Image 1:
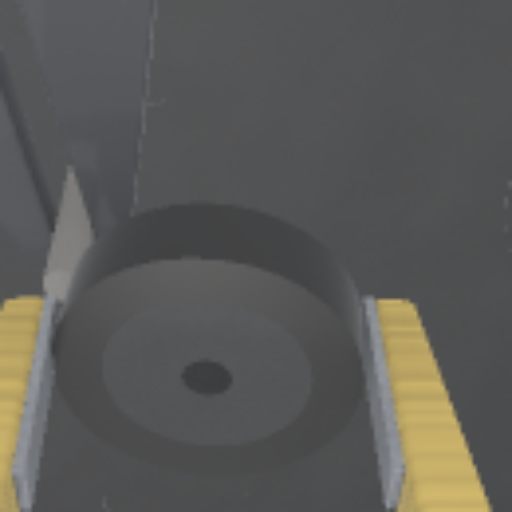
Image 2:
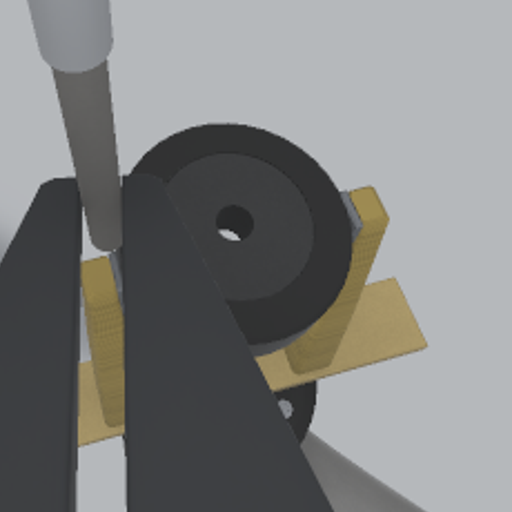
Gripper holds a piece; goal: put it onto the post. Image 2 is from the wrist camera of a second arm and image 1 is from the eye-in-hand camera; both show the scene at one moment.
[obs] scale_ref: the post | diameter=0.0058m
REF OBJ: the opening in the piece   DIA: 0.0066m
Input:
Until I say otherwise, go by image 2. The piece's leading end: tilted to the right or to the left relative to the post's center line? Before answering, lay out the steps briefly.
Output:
Leading end at [234, 222]
10 mm back along its center line: [226, 243]
If it were straight, that would be at [229, 243]
The difference has a component of 3.8 px to the left
At about 5.46 px/mm, that's 3.8 / 5.46 = 0.7 mm
Its rear end leans asin(0.7 / 10) = 4° that way, so its leading end points to the right
Answer: Right

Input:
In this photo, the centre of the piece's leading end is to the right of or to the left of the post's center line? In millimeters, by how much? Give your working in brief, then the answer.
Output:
Leading end at [234, 222], post at [107, 234]
Gap along the axis ≈ 6.9 mm
Pushed straight on, it lands at [238, 206]
Its miss has a component of 129.5 px to the right
Scale that way ≈ 6.16 px/mm
Offset = 129.5 / 6.16 = 21.0 mm
Answer: 21.0 mm right

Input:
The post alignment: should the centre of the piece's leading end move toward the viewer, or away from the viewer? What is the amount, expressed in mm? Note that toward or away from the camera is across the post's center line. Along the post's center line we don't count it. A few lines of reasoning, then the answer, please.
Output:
Image 2: leading end at [234, 222], post at [107, 234]
Image 1: leading end at [214, 318], post at [63, 286]
Let g be the gap along the axis, d the offset away from image 2's camera, and s the offset to the right in image 2
s ≈ 21.0 mm
In image 2 it looks 1.7 mm out along the axis: 0.38 g - 0.9 d + 0.23 s = 1.7
In image 1 it looks 0.1 mm out along the axis: 0.66 g + 0.63 d - 0.41 s = 0.1
Solving: g = 7.0 mm, d = 6.5 mm
Answer: 6.5 mm toward
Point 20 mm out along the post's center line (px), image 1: [42, 386]
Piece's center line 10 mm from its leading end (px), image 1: [208, 370]
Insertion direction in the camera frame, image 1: [-0.01, -0.67, 0.74]
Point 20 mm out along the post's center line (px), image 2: [114, 275]
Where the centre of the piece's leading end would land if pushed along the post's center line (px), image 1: [215, 285]
